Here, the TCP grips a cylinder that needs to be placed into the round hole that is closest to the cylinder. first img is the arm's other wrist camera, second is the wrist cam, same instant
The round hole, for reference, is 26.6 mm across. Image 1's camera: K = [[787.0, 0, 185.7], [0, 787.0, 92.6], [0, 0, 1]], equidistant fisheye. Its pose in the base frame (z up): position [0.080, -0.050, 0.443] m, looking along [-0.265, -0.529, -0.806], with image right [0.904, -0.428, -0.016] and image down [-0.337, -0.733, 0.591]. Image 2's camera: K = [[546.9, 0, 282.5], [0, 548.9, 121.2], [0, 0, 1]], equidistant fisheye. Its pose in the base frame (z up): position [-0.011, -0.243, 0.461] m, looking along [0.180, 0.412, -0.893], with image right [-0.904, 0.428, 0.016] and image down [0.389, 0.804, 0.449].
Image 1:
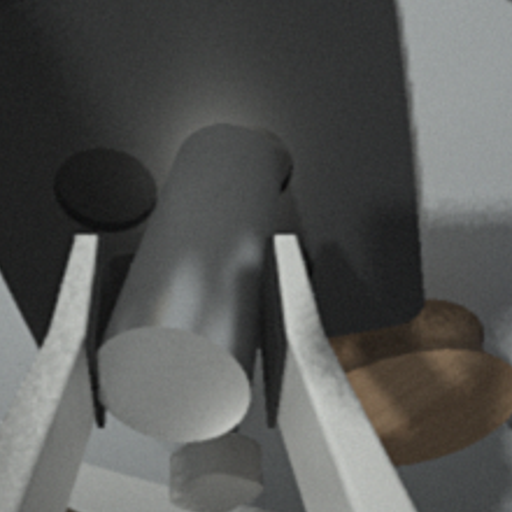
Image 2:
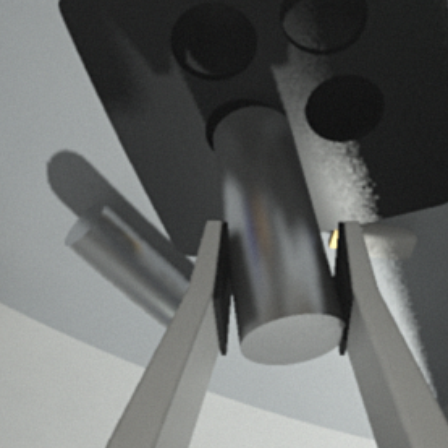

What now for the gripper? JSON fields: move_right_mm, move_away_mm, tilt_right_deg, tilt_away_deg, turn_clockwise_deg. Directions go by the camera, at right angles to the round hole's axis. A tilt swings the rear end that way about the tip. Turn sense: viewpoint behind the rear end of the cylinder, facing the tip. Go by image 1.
{"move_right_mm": 2.7, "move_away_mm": 0.6, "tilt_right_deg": 7, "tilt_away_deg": 7, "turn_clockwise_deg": 0}
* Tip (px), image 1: (227, 172)
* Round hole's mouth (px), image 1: (238, 169)
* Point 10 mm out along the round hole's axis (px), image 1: (239, 193)
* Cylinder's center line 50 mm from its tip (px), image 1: (194, 297)
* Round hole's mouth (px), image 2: (244, 132)
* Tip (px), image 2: (252, 137)
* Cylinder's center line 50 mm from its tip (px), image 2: (277, 260)
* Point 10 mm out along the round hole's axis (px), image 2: (244, 150)
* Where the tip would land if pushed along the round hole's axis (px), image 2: (252, 133)
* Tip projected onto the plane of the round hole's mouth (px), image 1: (227, 167)
